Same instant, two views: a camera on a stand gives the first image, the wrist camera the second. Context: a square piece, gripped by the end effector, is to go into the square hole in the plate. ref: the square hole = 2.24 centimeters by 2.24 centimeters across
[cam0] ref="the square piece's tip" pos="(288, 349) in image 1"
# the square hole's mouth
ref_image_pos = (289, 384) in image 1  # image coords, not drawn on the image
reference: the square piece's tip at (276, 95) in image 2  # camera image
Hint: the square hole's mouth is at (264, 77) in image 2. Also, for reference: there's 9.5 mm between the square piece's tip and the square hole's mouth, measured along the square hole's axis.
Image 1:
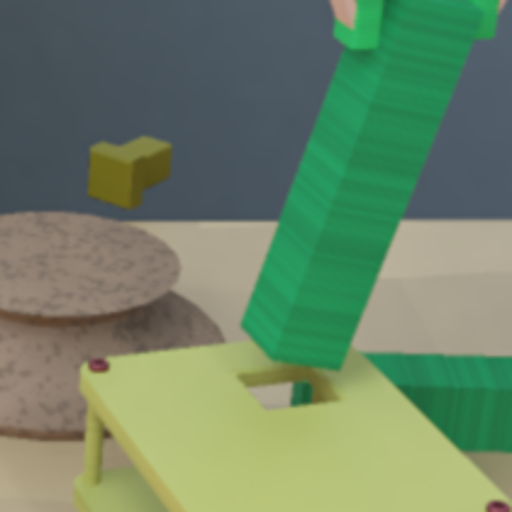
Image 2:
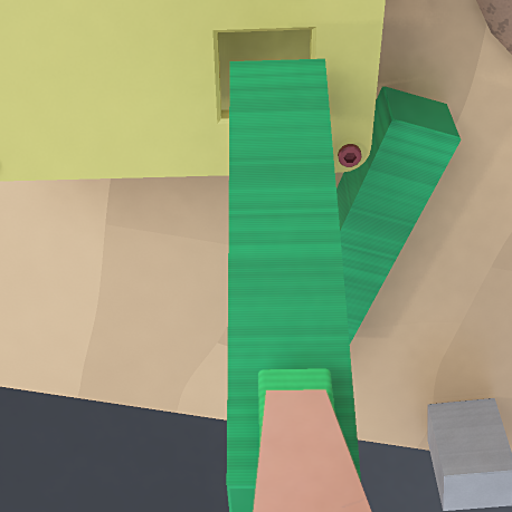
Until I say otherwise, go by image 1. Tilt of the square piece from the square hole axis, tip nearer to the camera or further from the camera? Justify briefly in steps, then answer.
If it were straight, the square piece would be seen about 64° from end-on
It's seen about 72° from end-on
Its rear end leans 72 - 64 = 8° further from the camera, so its tip points nearer to the camera
=> Nearer
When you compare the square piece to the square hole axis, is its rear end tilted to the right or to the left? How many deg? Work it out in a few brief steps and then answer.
Tip at (288, 349)
50 mm back along its center line: (355, 179)
If it were straight, that would be at (307, 177)
The difference has a component of 47.6 px to the right
At about 3.91 px/mm, that's 47.6 / 3.91 = 12.2 mm
Its rear end leans asin(12.2 / 50) = 14° that way, so its tip points to the left
=> Right, 14°
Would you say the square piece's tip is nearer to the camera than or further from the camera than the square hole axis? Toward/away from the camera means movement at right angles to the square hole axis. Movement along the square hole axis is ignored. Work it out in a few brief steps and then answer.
Image 1: tip at (288, 349), square hole at (289, 384)
Image 2: tip at (276, 95), square hole at (264, 77)
Let g be the gap along the axis, d the offset away from image 1's camera, and s the offset to the right in image 1
s ≈ -1.1 mm
In image 1 it looks 9.5 mm out along the axis: 0.89 g + 0.45 d = 9.5
In image 2 it looks 2.6 mm across the axis (right is positive): 0.87 d - 0.49 s = 2.6
Solving: g = 9.5 mm, d = 2.4 mm
=> Further
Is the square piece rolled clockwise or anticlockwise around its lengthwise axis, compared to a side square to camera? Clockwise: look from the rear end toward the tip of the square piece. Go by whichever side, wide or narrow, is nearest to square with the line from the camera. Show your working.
Across its tip, its midline runs from (256, 344) to (321, 354)
Square to the camera, that would run from (253, 336) to (324, 362)
So it's rolled about 33° anticlockwise
=> Anticlockwise
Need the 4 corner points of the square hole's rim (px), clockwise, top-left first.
(234, 371), (309, 362), (344, 398), (267, 408)
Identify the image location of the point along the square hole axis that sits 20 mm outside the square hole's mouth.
(296, 318)
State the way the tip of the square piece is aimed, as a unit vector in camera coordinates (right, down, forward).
[-0.27, 0.87, 0.42]
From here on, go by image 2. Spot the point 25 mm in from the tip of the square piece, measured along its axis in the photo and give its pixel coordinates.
(279, 174)
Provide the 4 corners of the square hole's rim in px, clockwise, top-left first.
(217, 34), (312, 31), (309, 118), (221, 120)
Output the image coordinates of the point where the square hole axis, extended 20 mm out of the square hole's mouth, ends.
(266, 116)
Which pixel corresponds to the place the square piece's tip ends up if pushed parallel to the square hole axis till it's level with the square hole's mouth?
(275, 77)
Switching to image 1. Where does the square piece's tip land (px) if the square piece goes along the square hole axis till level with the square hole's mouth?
(285, 380)
